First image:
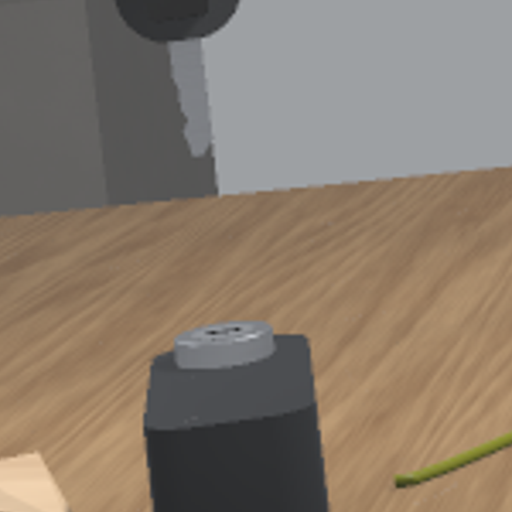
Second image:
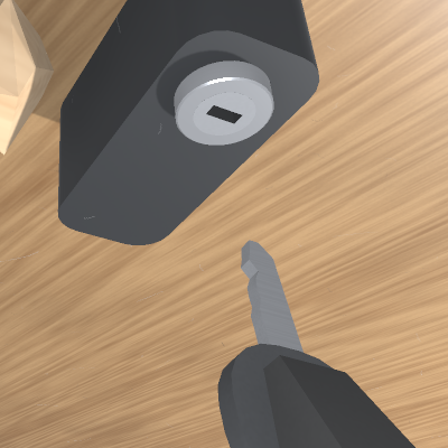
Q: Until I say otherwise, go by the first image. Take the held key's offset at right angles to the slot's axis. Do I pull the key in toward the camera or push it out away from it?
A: Pull it in toward the camera, 3.1 mm.
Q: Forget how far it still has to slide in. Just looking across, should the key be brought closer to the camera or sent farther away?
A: closer
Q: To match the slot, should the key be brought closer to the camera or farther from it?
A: Closer
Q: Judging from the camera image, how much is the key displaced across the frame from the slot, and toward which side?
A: 0.8 mm toward the left
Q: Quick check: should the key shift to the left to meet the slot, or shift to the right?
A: It should shift to the right.
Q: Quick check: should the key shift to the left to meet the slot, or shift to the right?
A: It should shift to the right.
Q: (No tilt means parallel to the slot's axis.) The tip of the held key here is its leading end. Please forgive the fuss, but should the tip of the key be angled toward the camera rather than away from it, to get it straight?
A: No
